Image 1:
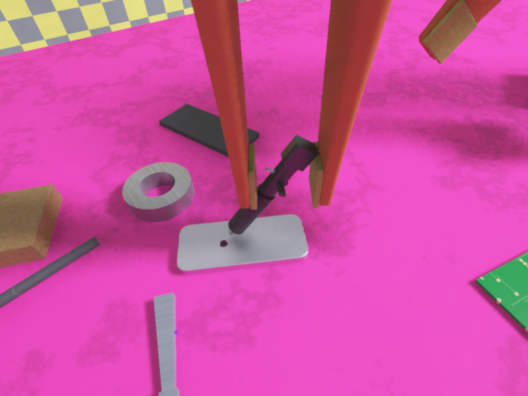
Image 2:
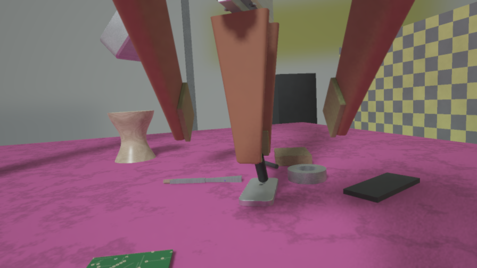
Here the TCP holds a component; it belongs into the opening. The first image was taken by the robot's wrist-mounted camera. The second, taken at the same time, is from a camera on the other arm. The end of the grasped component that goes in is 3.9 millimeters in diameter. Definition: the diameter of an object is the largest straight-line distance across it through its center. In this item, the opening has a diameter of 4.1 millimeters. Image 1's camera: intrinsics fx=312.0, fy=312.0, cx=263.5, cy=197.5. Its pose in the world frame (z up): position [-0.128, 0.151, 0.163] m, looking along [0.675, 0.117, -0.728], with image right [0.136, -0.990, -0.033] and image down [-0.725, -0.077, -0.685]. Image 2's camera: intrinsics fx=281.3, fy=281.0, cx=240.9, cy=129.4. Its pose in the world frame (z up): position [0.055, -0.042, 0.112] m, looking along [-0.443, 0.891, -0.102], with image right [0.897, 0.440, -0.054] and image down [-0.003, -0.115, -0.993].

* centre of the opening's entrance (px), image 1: [223, 243]
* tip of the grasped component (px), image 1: [231, 232]
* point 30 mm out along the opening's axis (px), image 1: [214, 202]
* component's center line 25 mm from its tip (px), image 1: [257, 202]
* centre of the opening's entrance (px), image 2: [260, 184]
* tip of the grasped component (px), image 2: [264, 182]
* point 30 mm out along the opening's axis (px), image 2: [259, 151]
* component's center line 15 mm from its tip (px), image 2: [261, 170]
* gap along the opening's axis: 3 mm
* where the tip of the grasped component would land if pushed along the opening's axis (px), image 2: [264, 186]
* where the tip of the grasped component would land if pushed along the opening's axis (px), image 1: [232, 236]

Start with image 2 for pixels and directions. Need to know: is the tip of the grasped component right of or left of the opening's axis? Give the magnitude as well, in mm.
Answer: 3 mm right

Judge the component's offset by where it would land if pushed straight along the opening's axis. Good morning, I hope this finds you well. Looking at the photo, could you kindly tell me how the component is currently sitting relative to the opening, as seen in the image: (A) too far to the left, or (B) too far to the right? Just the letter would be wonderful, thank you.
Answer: B

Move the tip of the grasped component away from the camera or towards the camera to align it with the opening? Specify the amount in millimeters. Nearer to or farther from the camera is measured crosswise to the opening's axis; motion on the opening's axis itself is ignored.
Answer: 5 mm away

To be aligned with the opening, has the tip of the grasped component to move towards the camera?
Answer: no

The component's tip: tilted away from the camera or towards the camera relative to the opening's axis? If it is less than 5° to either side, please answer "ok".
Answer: away

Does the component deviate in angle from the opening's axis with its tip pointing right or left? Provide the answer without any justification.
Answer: right

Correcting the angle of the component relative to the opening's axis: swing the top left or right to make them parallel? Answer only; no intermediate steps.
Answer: right
